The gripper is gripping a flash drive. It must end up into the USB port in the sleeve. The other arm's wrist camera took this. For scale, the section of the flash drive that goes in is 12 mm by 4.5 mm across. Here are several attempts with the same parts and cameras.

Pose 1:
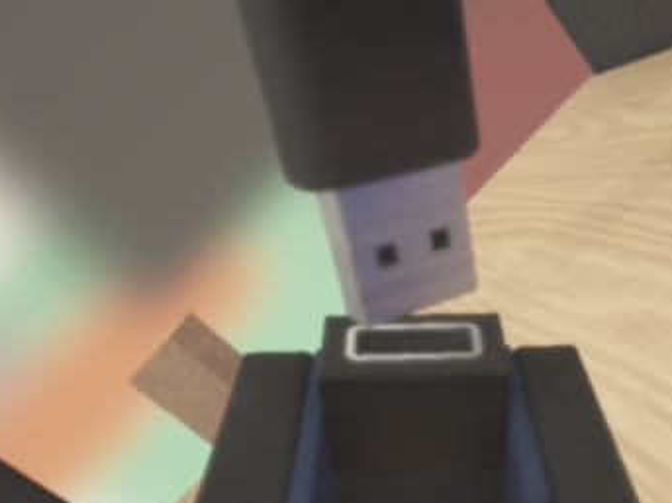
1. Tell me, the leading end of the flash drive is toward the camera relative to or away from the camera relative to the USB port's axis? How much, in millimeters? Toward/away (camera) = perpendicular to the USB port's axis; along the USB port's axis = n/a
toward, 4.8 mm

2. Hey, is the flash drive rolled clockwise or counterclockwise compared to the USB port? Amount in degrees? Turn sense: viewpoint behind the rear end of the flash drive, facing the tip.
counterclockwise, 28°

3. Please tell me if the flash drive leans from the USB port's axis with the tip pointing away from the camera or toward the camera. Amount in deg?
toward, 10°

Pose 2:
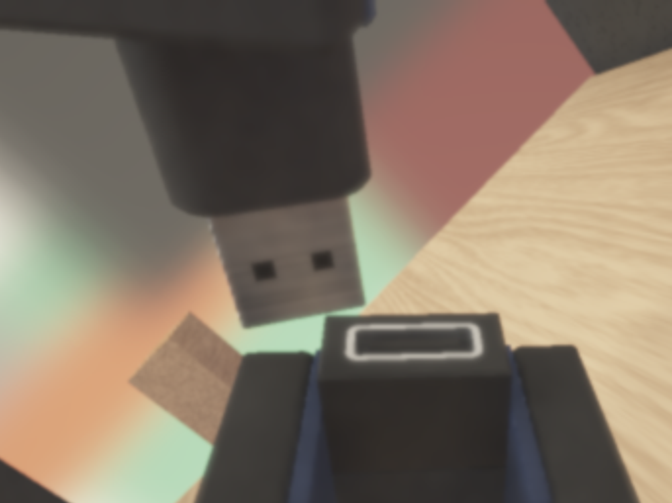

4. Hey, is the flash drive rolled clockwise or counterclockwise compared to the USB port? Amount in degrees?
counterclockwise, 14°

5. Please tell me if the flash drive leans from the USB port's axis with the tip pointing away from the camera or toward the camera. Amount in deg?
away, 1°

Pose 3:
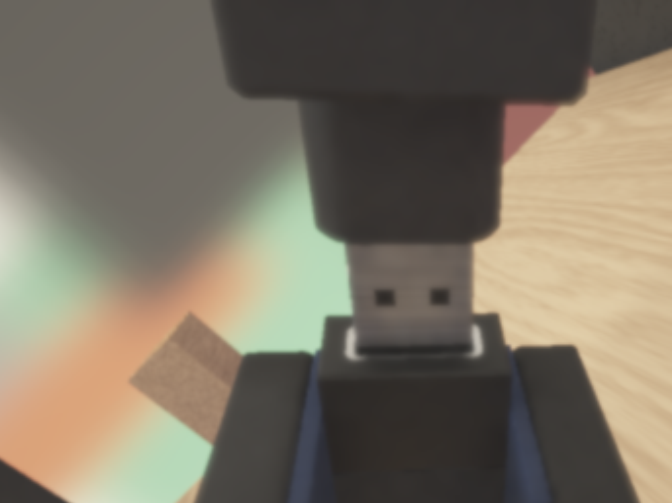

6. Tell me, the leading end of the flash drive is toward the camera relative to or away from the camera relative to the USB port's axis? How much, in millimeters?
0.0 mm

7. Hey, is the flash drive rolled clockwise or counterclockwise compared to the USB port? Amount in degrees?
0°

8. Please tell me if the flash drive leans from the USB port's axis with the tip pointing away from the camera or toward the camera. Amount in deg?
0°

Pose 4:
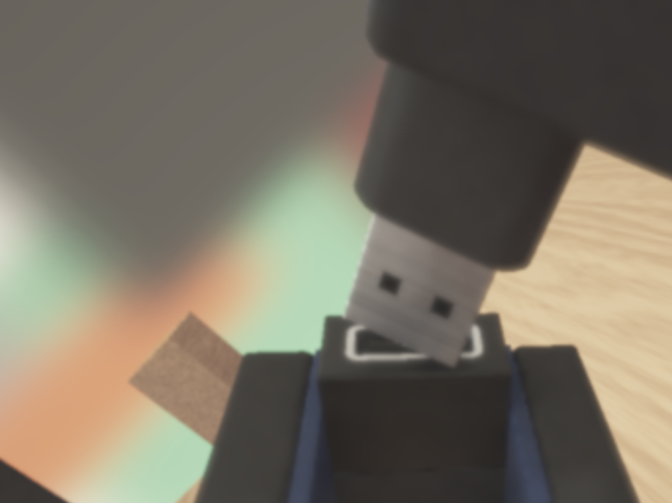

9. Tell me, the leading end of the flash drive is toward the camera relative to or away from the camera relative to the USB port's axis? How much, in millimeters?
toward, 2.2 mm

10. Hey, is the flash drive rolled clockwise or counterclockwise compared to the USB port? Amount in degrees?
clockwise, 17°

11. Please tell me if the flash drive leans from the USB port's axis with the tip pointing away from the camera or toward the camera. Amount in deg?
0°

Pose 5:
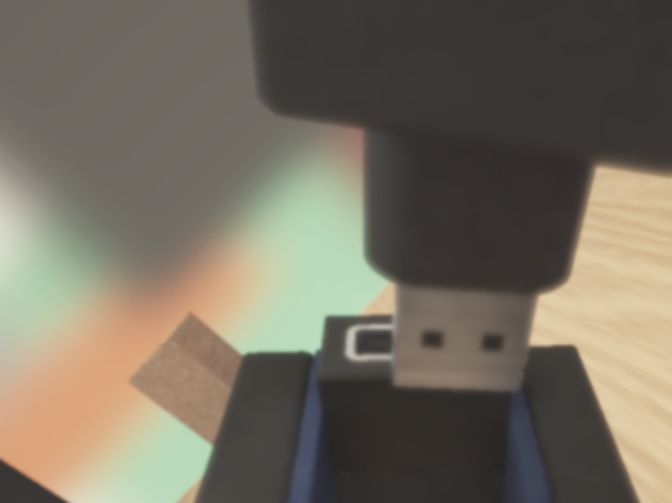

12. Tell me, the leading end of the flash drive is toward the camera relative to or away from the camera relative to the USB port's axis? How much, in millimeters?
toward, 9.0 mm

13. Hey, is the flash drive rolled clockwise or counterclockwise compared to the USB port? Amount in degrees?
clockwise, 1°

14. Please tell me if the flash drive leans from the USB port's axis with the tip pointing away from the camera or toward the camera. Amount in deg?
away, 5°

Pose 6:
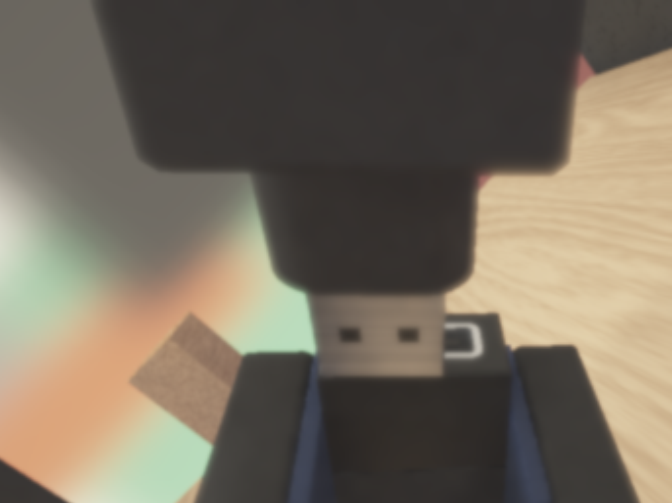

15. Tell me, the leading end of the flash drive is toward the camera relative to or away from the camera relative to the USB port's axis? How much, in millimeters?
toward, 4.4 mm

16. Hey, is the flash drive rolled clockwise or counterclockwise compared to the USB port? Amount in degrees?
clockwise, 1°

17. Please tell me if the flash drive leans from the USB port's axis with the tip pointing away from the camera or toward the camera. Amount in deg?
away, 12°

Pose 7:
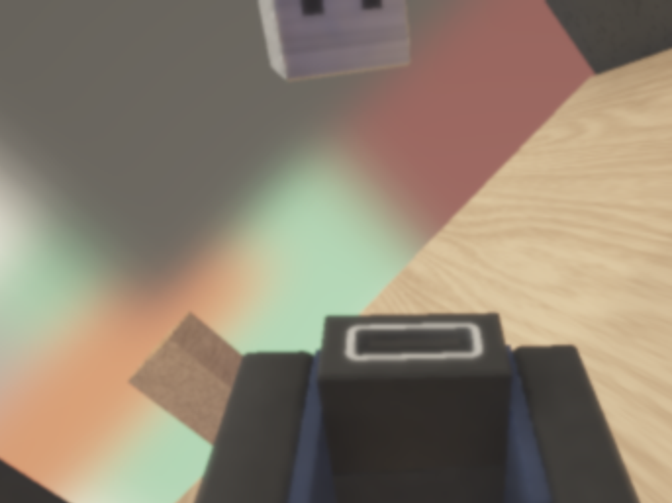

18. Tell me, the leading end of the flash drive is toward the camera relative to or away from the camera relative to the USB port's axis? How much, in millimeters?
away, 10.2 mm

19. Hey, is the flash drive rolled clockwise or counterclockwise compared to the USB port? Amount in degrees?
counterclockwise, 23°

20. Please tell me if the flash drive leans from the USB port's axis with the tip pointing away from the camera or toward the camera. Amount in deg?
away, 1°

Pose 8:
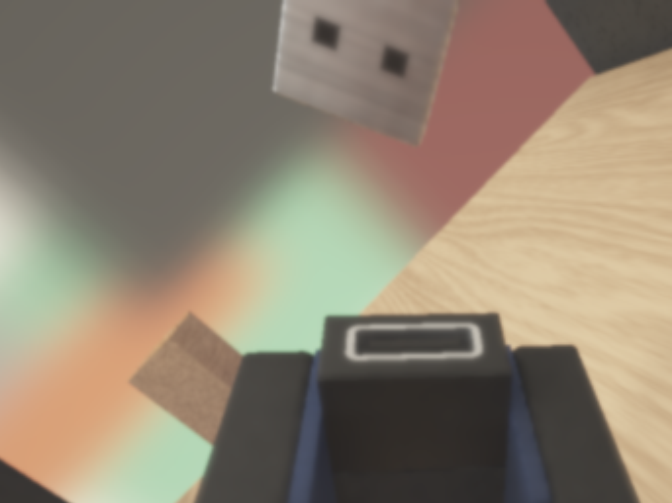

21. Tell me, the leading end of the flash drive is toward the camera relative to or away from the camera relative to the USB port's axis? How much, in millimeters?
toward, 0.1 mm

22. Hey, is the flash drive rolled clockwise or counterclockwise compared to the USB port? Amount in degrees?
clockwise, 10°

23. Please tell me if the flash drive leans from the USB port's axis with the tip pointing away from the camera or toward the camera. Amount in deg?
away, 5°
